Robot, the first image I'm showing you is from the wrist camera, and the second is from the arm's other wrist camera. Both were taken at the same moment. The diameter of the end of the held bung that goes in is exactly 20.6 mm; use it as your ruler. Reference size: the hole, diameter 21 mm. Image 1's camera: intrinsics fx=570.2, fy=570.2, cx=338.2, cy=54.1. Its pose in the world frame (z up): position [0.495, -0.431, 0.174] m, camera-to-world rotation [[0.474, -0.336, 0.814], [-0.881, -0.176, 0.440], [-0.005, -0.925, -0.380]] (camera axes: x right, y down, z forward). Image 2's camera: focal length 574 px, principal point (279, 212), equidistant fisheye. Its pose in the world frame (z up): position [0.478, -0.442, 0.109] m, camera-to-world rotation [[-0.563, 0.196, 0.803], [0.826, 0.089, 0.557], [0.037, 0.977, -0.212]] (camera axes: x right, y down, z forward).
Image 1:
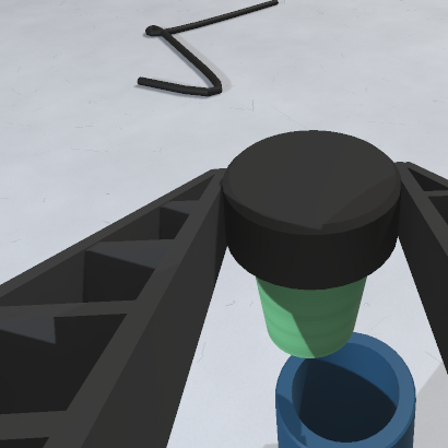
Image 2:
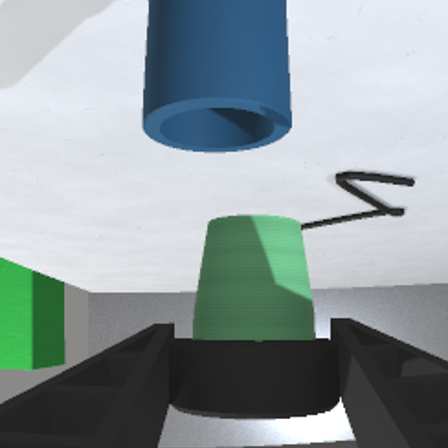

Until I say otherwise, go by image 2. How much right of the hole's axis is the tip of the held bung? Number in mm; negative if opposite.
6.3
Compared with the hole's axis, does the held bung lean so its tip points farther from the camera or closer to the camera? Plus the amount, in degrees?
1° closer
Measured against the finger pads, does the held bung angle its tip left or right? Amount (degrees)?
2° right
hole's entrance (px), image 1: (345, 388)
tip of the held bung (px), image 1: (310, 320)
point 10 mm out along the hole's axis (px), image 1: (345, 350)
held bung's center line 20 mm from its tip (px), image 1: (312, 231)
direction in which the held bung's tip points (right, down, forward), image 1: [-0.03, 0.93, 0.37]
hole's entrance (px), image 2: (217, 129)
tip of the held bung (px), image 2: (254, 223)
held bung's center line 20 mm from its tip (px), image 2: (253, 338)
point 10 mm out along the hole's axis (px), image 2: (217, 182)
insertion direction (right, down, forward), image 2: [-0.04, -0.98, 0.21]
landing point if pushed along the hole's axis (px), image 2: (251, 129)
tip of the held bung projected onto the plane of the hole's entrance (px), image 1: (313, 387)
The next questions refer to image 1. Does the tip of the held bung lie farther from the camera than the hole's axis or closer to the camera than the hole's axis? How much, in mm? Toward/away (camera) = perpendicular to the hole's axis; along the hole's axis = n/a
0.3 mm farther
